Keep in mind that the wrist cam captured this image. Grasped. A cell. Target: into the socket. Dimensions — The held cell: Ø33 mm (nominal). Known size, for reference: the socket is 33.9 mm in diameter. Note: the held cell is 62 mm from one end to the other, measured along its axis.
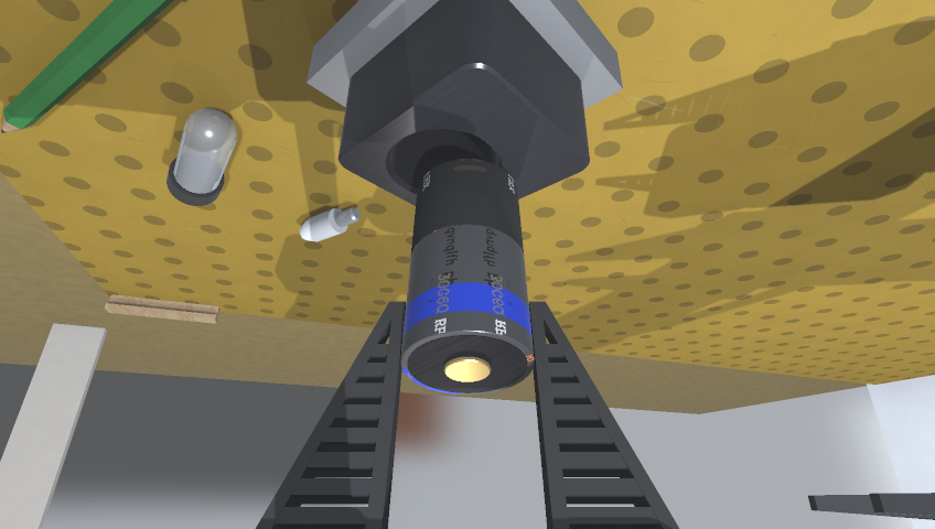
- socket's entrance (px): [444, 168]
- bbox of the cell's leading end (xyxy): [417, 157, 517, 232]
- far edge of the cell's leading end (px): [465, 232]
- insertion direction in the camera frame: [0.01, -0.91, 0.42]
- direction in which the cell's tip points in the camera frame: [0.00, -0.77, 0.64]
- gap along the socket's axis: 5.6 mm
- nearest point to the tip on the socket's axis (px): [443, 183]
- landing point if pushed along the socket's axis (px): [467, 183]
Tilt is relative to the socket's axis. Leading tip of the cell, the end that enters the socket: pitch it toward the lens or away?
Toward the lens
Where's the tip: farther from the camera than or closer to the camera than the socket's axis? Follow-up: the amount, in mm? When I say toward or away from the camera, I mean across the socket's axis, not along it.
farther, 8.4 mm
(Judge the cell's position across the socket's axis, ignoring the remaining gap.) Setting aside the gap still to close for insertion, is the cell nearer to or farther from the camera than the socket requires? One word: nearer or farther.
farther
